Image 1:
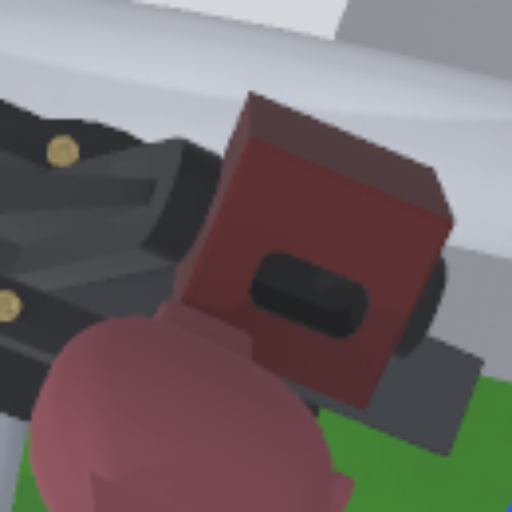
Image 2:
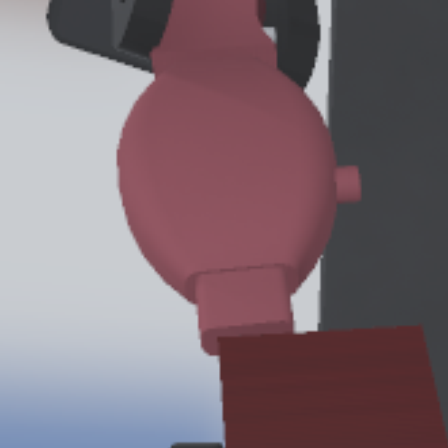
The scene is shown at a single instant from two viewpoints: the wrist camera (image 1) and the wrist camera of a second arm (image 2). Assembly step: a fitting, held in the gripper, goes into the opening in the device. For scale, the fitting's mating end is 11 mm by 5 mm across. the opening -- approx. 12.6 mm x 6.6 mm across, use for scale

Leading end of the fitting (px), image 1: (201, 335)
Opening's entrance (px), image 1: (309, 296)
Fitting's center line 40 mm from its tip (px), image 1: (176, 497)
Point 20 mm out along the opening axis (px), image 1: (316, 362)
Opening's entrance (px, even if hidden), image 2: (325, 384)
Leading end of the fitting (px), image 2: (248, 338)
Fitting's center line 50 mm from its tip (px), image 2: (217, 82)
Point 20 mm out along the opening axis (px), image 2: (309, 273)
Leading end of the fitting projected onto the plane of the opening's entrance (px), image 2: (248, 340)
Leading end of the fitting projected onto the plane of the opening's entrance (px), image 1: (201, 334)
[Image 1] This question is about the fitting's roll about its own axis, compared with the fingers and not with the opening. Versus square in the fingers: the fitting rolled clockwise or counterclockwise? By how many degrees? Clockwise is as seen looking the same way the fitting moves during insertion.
Clockwise, 26 degrees
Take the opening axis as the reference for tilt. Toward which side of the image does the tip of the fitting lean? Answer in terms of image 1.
Right
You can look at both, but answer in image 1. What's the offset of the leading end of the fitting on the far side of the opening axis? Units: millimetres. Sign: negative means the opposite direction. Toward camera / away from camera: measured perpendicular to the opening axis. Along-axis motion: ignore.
4.2
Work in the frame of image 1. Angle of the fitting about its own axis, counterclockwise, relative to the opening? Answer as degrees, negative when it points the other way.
-3
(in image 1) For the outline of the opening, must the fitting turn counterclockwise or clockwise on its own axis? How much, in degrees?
Counterclockwise, 3 degrees
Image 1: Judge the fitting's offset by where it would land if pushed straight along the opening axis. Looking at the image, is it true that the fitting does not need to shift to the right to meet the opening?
No
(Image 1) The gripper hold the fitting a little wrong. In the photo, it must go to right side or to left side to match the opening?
Right side
